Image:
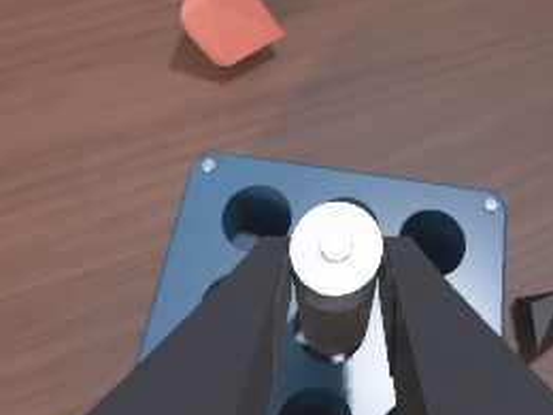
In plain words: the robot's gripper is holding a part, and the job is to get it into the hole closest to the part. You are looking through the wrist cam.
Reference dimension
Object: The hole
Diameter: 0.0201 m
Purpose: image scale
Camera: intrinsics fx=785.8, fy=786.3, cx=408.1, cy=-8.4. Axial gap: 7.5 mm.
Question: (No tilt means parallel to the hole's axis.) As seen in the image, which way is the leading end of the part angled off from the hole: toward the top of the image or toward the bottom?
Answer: top

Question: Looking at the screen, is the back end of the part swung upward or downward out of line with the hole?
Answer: downward

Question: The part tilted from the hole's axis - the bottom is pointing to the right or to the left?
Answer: Right

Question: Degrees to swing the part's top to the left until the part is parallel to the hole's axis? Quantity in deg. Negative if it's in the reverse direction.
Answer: -2

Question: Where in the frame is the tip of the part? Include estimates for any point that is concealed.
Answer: (334, 318)

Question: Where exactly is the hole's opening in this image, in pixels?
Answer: (330, 323)

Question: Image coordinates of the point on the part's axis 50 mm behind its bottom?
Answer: (335, 267)

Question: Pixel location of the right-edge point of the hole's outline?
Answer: (367, 324)

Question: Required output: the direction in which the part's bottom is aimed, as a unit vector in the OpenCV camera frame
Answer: [-0.08, 0.56, 0.83]

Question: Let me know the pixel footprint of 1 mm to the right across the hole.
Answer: 3.7

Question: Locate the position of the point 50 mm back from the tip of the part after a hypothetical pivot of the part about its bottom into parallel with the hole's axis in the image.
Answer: (344, 259)

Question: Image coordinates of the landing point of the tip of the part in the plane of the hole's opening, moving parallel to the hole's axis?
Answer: (333, 324)

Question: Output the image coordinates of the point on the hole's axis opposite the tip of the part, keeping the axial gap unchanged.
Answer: (332, 316)
